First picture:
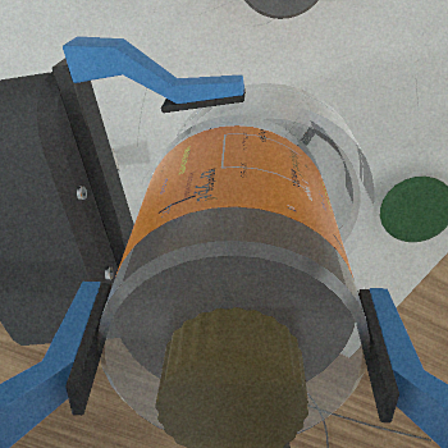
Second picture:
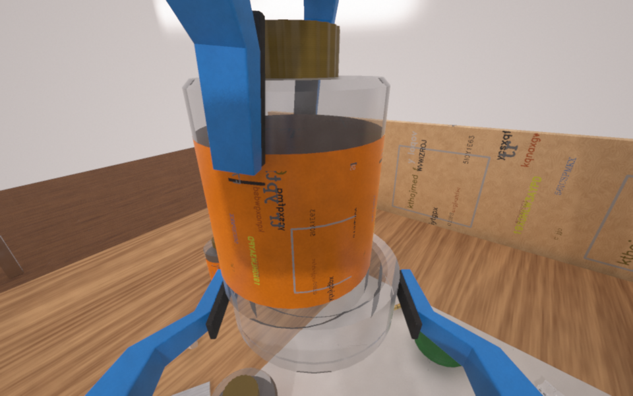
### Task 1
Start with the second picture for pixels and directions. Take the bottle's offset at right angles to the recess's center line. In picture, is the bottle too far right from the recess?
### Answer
No
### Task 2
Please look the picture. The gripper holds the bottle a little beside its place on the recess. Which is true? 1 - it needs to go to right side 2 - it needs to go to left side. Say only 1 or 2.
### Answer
1
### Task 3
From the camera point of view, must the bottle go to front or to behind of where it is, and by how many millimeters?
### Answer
To behind, 9.0 mm
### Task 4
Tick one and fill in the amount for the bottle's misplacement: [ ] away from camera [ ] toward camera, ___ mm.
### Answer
Toward camera, 9.0 mm
